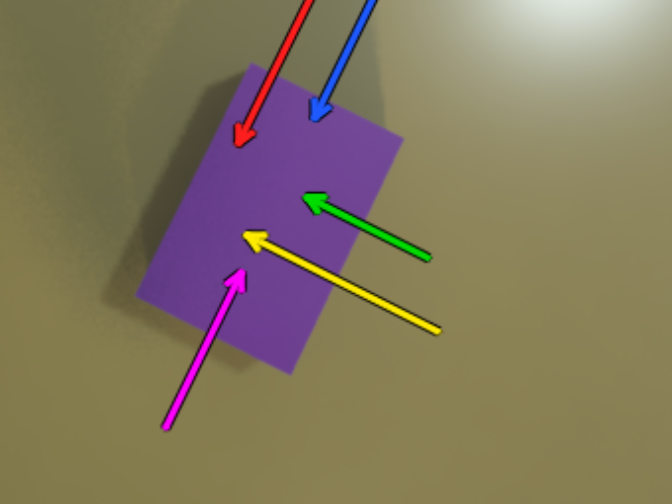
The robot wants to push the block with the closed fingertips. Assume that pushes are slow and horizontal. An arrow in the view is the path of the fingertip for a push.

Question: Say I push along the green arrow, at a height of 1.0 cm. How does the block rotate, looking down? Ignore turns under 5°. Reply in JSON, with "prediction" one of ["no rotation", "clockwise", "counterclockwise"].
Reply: {"prediction": "counterclockwise"}

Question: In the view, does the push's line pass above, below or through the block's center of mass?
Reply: Above it

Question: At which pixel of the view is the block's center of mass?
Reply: [269, 210]

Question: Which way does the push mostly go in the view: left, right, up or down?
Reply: left

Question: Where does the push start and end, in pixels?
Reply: From [427, 257] to [307, 197]
